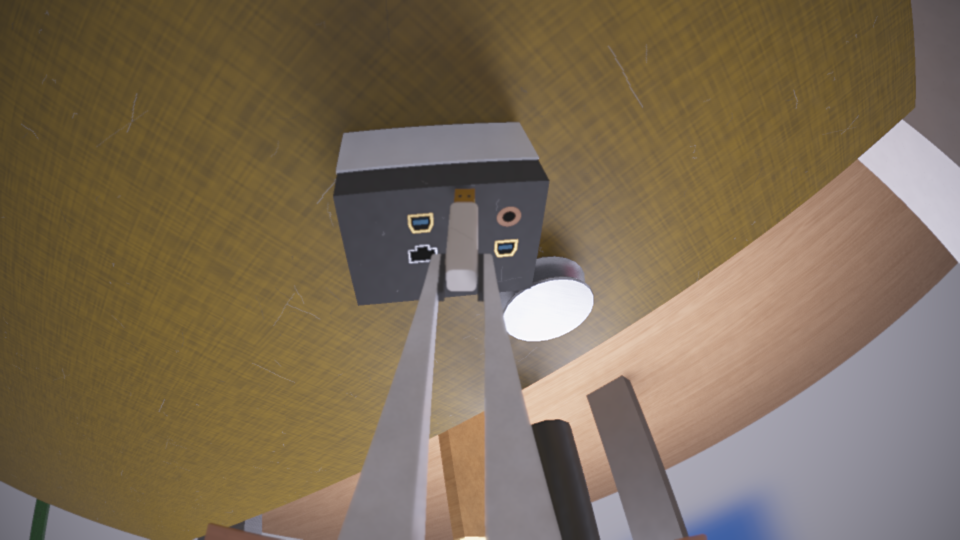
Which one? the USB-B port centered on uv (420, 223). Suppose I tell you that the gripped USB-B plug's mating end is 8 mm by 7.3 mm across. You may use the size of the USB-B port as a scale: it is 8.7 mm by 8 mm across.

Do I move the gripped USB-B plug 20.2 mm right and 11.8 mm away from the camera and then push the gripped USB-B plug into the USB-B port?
Not yet. That move goes the wrong way. Swing the gripped USB-B plug's rear end 9° right and 2° away from the camera, pivoting on its tip. Turn it 2° clockwise, as seen from its rear end. Shift the gripped USB-B plug 20.2 mm left and 11.8 mm away from the camera. Then push it straight in.
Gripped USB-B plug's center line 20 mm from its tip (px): (463, 225)
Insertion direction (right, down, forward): [-0.17, -0.70, 0.70]
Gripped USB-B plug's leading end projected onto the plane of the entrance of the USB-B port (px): (464, 193)
